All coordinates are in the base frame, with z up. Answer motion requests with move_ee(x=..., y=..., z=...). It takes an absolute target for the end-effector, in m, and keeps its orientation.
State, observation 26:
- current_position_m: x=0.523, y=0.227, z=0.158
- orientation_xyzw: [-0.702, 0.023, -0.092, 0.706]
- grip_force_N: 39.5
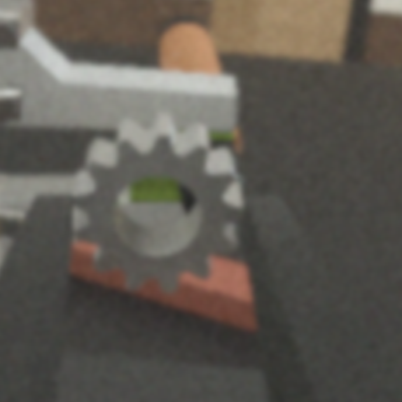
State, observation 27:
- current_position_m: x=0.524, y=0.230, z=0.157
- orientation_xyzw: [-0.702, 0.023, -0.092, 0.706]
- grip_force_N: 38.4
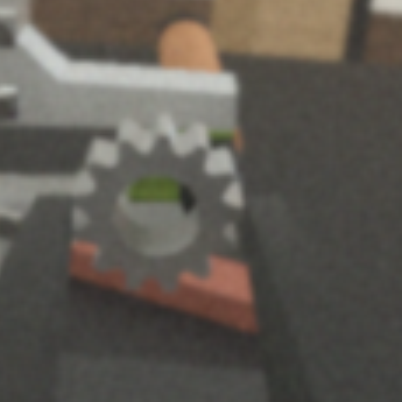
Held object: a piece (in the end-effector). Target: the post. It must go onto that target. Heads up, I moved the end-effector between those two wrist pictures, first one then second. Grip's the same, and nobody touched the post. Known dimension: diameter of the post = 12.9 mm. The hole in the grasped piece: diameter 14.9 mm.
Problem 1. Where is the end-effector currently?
x=0.524, y=0.230, z=0.157
